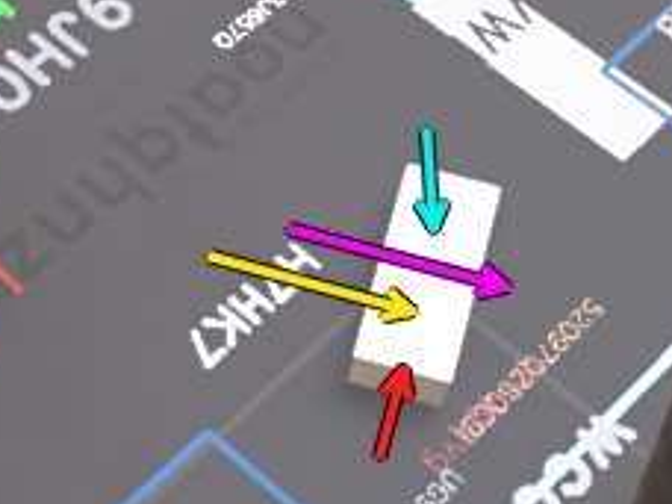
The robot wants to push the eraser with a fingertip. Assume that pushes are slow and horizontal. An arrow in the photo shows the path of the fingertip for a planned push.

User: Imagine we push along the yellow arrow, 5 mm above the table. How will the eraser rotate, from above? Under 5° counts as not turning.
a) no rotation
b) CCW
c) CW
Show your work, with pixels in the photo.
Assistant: The push goes from (211, 256) to (411, 311).
In the photo, it goes mostly right.
The center of mass is at (424, 283).
The push's line passes below the center of mass.
Pushing right, below the center of mass, turns it counterclockwise.
Answer: b
